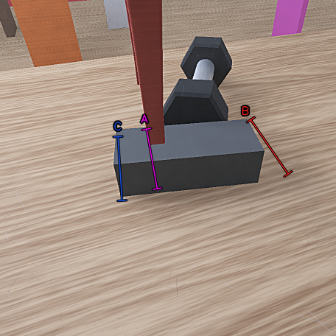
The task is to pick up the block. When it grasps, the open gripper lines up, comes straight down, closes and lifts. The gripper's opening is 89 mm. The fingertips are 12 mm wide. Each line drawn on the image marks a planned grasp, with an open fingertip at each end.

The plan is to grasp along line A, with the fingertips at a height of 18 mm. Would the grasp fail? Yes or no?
No
